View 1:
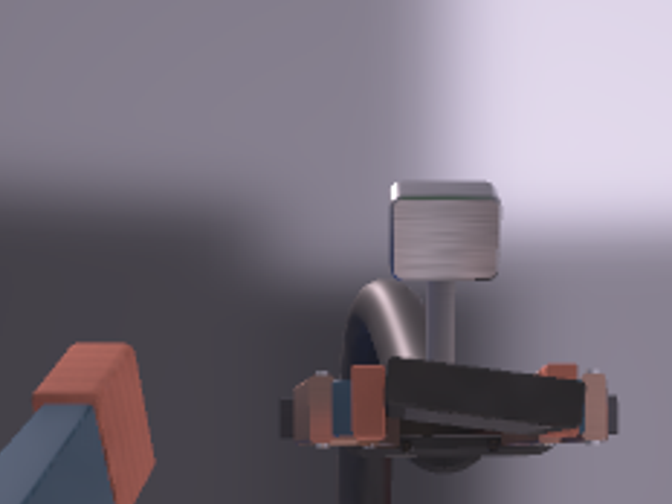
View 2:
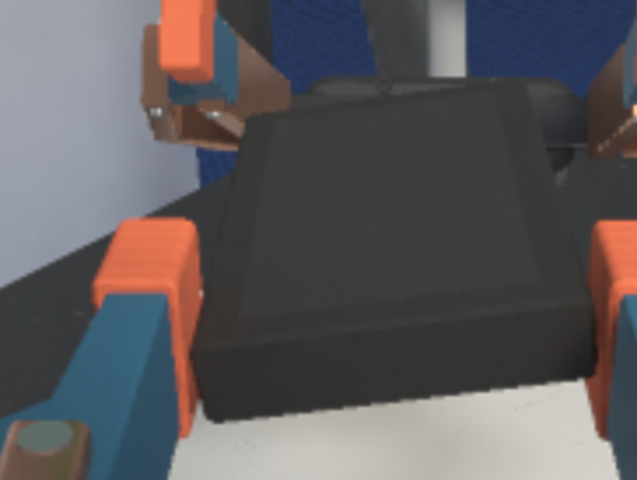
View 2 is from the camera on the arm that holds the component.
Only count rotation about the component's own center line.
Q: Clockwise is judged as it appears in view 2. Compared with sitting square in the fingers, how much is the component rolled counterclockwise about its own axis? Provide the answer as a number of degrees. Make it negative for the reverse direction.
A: 8

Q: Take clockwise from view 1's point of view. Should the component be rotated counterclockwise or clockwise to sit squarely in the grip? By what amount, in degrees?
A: Counterclockwise, 8°

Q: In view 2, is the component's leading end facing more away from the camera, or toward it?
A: Away

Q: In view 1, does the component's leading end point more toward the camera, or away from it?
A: Toward
